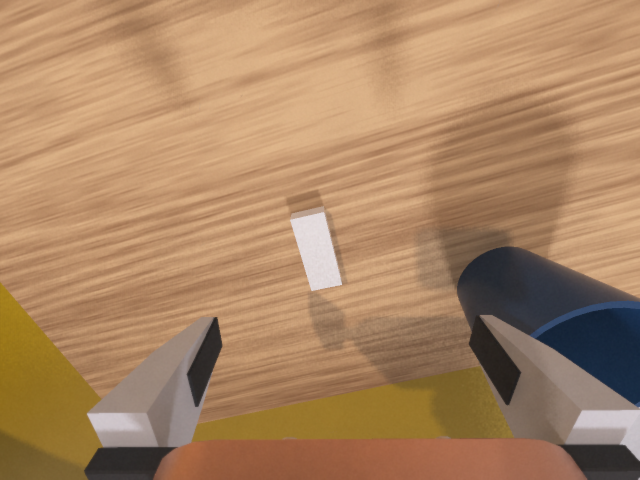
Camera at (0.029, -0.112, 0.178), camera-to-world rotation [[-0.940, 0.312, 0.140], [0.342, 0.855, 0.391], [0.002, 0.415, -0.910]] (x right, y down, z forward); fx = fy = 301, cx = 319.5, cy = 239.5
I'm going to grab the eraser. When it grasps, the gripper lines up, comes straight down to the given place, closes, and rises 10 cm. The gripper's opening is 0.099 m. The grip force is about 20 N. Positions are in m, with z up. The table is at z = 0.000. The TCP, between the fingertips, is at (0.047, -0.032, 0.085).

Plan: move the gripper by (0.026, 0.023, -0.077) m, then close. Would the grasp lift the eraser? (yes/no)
yes

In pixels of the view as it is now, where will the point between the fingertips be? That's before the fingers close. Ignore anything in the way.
(310, 287)

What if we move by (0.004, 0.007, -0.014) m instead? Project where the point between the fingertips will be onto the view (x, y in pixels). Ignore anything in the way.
(338, 322)

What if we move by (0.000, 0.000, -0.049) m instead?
(338, 267)

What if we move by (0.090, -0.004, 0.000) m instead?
(144, 380)

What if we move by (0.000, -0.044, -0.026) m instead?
(308, 210)

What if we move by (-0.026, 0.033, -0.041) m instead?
(404, 311)

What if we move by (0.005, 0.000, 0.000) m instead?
(333, 334)

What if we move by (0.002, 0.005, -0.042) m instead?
(338, 283)

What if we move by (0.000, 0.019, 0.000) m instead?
(360, 364)
